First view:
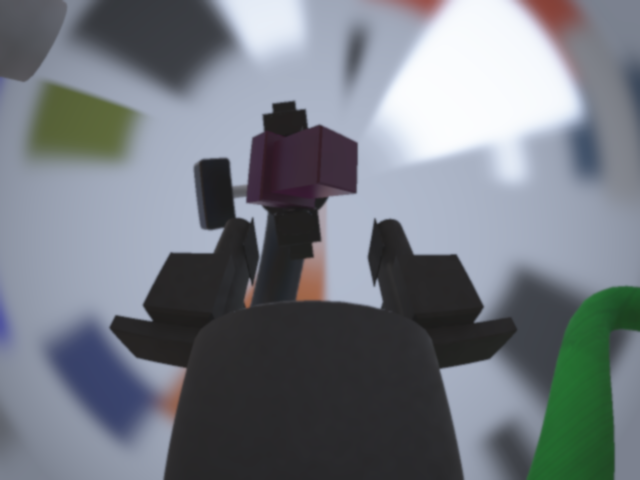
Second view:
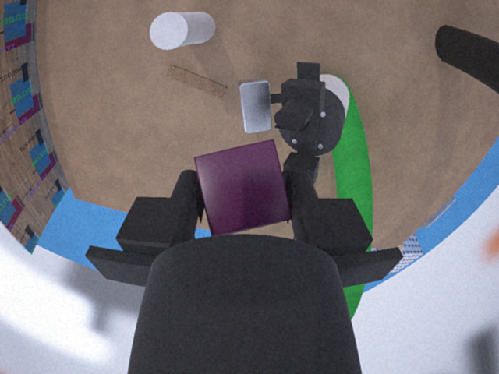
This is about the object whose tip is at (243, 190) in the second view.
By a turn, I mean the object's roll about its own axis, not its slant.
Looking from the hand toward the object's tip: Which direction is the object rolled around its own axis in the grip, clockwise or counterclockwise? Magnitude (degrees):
Counterclockwise, 13°
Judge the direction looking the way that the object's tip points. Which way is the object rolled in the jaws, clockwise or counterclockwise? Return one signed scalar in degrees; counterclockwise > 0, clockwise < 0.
13
